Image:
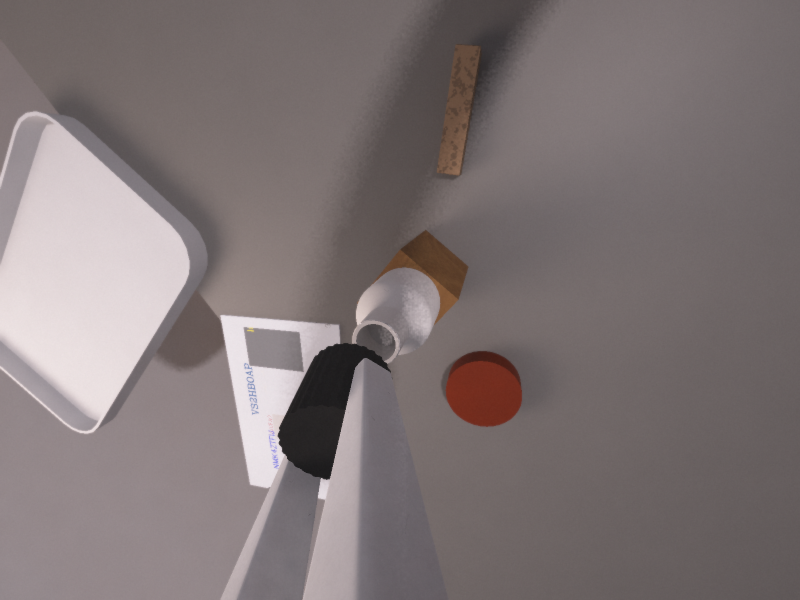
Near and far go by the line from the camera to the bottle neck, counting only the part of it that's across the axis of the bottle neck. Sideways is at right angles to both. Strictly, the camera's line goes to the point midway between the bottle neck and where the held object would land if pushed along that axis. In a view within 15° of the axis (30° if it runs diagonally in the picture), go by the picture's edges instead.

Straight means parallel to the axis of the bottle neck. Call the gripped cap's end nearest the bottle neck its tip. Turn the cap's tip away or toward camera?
away

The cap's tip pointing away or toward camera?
toward

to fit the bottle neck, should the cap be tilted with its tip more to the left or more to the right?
right

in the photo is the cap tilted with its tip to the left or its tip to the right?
left
